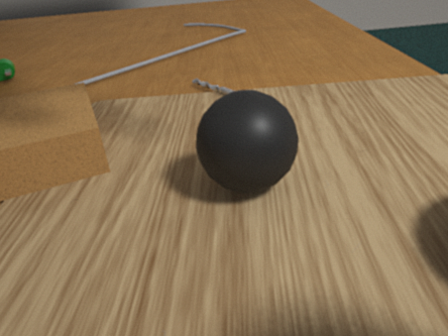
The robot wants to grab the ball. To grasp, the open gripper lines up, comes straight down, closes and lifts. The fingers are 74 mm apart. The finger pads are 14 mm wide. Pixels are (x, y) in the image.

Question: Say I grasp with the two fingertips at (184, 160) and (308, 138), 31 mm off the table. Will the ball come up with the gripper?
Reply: Yes.
